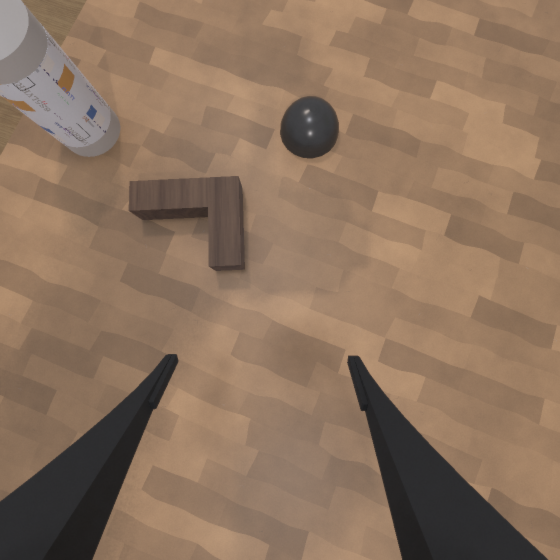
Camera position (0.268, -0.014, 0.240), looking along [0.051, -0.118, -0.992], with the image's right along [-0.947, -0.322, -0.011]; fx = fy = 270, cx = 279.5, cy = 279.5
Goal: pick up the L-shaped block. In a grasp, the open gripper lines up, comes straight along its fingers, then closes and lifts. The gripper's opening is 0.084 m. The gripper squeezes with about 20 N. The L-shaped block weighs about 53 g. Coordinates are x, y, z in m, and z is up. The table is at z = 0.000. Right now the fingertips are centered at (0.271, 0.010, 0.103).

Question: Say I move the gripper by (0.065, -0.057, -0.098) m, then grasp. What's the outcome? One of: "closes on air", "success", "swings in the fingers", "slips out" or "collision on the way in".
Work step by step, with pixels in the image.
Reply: Open fingertips: (176, 254) and (270, 254)
Their height above the table: 0.005 m
Way in: clear.
The fingers overlap it by 0.023 m from their tips.
Width at the pads: 0.026 m
Once gripped, the pads press on it head-on.
Weight: about 53 g
Center of mass: (201, 213)
The pads can hold that.
Answer: success

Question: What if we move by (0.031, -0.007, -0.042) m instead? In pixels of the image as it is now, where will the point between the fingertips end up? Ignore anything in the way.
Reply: (227, 321)

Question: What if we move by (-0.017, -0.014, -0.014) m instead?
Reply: (302, 340)

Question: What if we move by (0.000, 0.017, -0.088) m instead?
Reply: (263, 361)
